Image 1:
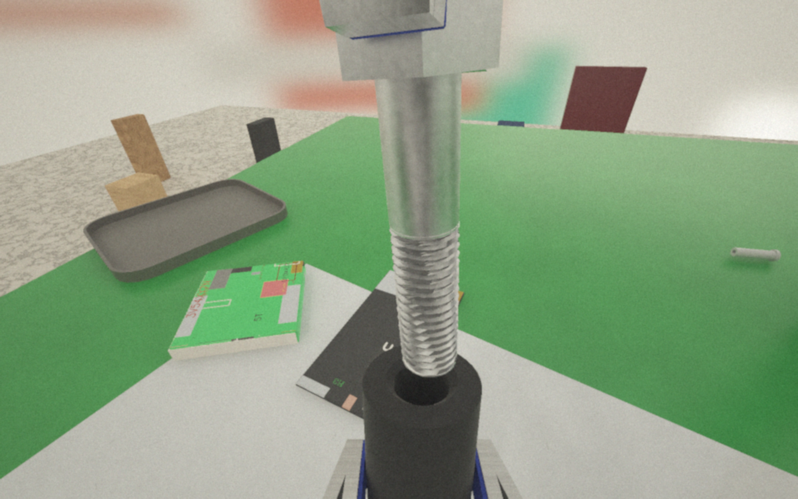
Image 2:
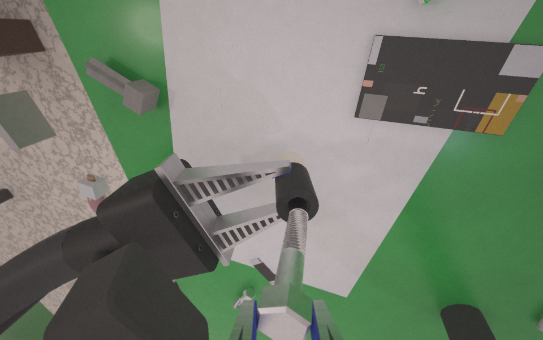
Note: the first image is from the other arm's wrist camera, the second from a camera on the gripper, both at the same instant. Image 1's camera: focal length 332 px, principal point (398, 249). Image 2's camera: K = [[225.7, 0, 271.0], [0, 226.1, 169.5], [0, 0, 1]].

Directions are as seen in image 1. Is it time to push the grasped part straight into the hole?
No. Swing the grasped part's rear end 3 deg to the right and 12 deg further from the camera, pivoting on its tip. Shift the grasped part 2 mm to the left. Then push it straight in.
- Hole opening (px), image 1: (421, 377)
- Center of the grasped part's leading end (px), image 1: (429, 356)
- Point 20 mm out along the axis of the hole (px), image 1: (423, 297)
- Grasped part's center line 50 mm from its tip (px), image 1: (418, 107)
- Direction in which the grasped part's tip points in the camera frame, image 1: [0.08, 0.86, 0.50]
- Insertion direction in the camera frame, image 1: [0.00, 0.94, 0.33]
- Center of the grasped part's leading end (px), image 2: (298, 215)
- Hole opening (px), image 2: (297, 207)
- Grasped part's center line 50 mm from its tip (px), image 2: (287, 291)
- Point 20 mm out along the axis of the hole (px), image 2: (301, 229)
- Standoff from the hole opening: 6 mm
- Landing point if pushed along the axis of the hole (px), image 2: (297, 209)
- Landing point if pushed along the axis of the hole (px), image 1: (428, 379)
